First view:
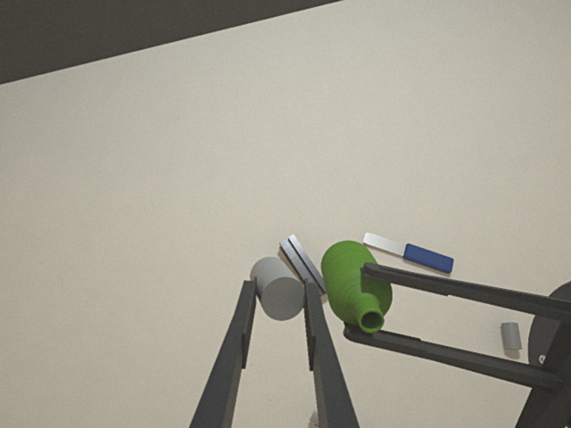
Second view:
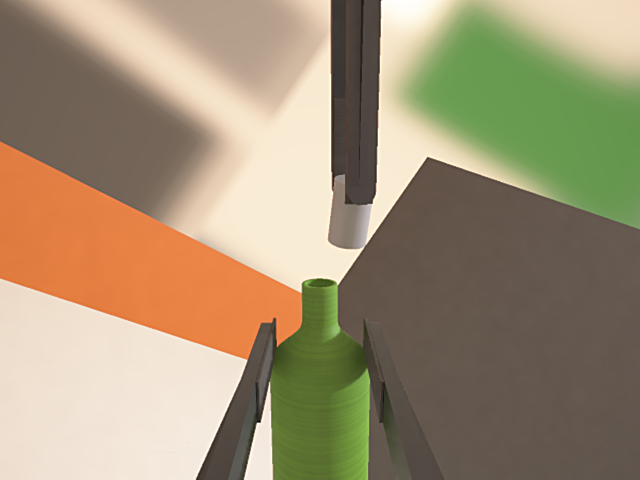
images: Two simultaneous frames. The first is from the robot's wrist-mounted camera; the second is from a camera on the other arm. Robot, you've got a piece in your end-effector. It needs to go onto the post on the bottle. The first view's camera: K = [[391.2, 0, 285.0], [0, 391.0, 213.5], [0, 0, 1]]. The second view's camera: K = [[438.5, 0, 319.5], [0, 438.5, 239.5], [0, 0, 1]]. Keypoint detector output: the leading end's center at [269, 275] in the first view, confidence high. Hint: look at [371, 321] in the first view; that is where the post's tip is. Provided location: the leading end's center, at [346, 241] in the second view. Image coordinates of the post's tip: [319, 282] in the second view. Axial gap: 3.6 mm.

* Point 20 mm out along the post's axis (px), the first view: [381, 344]
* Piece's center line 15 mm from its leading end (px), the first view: [276, 286]
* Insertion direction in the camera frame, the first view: [0.00, -0.22, 0.98]
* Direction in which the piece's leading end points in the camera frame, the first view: [-0.23, -0.16, 0.96]
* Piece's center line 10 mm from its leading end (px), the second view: [349, 220]
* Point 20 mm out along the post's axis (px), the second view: [319, 223]
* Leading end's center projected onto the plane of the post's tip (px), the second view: [346, 249]
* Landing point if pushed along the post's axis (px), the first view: [269, 272]
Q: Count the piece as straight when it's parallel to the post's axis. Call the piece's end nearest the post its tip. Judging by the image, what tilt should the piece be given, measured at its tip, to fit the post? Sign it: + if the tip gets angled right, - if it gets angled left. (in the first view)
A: 14°
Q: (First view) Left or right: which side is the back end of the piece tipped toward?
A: Right
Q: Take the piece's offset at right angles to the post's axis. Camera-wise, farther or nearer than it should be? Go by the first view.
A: Nearer
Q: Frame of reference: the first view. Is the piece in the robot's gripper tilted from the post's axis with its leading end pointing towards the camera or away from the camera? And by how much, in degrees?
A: 0°
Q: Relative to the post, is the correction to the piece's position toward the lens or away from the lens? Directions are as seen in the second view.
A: Toward the lens
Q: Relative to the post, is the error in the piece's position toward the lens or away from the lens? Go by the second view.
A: Away from the lens
